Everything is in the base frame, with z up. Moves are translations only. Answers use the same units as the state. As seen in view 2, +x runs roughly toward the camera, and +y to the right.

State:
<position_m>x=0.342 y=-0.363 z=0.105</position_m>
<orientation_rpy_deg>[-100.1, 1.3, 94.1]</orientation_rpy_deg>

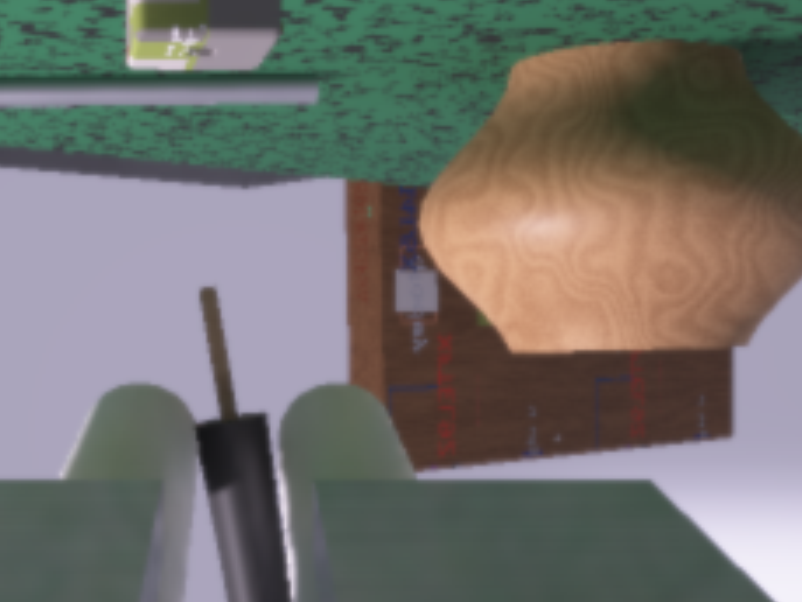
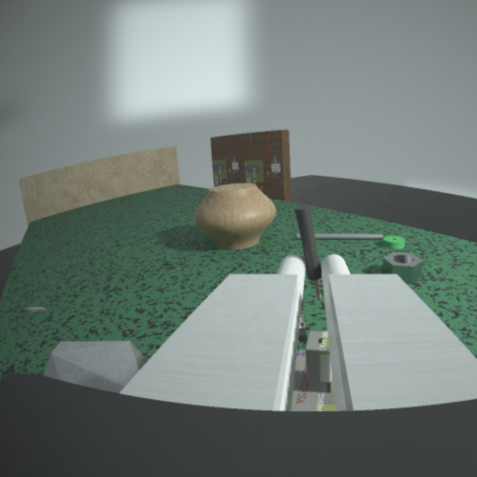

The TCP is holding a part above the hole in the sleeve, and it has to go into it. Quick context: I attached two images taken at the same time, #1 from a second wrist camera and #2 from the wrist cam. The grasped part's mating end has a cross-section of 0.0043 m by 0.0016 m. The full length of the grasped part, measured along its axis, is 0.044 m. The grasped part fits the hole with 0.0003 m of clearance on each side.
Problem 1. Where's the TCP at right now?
x=0.342 y=-0.363 z=0.105
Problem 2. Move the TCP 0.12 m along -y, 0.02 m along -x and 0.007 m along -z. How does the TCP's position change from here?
x=-0.020 y=-0.120 z=-0.007
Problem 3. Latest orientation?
[-100.1, 1.3, 94.1]
